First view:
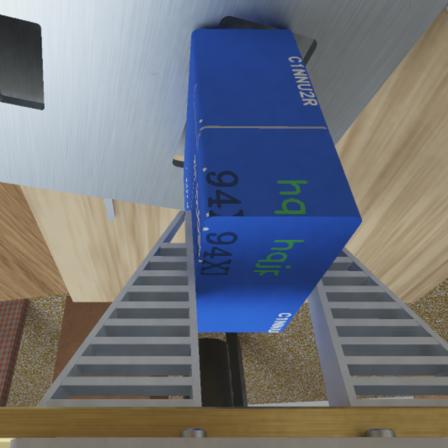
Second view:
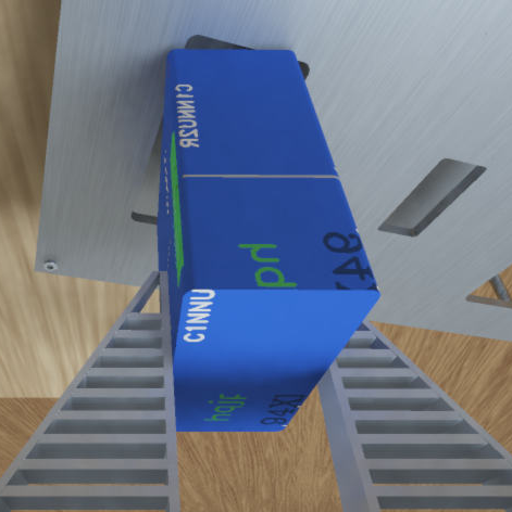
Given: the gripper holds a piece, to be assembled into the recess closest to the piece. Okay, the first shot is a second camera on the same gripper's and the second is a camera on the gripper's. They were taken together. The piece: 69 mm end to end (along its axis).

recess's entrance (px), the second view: [207, 154]
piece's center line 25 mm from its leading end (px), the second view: [223, 221]
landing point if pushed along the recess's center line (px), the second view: [214, 154]
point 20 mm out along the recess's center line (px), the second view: [213, 204]
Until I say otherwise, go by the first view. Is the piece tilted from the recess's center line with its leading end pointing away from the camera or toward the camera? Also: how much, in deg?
0°
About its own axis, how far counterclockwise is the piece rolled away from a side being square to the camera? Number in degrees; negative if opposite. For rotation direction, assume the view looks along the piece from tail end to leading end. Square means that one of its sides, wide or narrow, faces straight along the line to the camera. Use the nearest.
-15
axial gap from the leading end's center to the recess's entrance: 1.1 mm
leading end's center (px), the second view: [214, 156]
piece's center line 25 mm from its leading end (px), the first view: [236, 165]
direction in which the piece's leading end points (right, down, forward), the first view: [0.00, -0.83, 0.56]
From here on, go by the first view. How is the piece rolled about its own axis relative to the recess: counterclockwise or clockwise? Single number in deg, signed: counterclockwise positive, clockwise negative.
13
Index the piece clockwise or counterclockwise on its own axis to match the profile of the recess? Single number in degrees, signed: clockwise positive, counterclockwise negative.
13
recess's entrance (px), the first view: [233, 113]
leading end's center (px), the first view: [228, 115]
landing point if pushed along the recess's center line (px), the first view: [228, 113]
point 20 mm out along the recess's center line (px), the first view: [239, 151]
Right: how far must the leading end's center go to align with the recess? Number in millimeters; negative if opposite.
1.9
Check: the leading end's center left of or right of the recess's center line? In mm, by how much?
left, 1.9 mm
